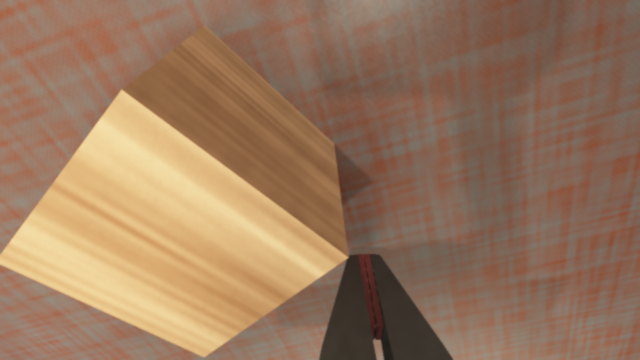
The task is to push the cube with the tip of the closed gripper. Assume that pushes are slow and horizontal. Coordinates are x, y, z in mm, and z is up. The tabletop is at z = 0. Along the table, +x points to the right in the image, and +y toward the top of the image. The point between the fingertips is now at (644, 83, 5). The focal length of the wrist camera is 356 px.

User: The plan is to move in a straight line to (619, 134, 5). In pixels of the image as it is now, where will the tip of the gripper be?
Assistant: (288, 136)

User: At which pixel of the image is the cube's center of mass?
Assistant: (204, 188)

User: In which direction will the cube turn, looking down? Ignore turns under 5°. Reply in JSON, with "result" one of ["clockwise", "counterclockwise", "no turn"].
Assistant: {"result": "counterclockwise"}
